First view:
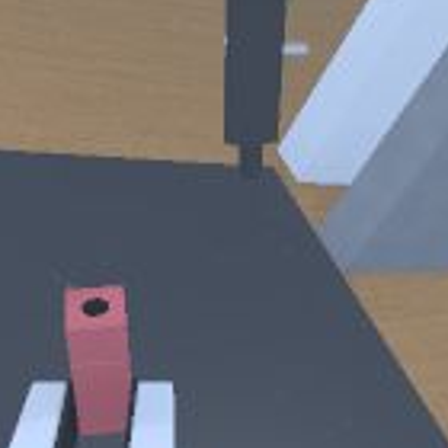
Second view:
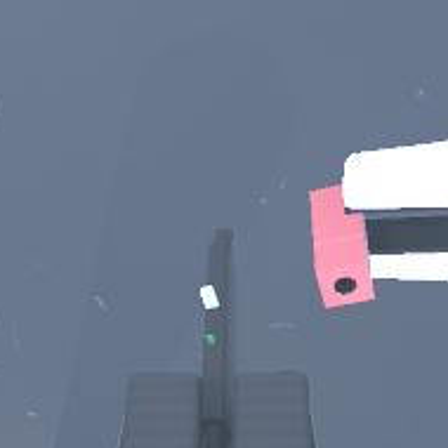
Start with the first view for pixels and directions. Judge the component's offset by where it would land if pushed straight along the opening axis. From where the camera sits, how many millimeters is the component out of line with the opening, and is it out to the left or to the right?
24 mm, to the right
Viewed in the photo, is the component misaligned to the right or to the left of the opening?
Right
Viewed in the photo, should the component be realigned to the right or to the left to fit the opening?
Left
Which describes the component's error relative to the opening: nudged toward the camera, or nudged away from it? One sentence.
It's nudged away from the camera.
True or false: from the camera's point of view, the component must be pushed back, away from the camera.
False
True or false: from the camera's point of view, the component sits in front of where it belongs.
False
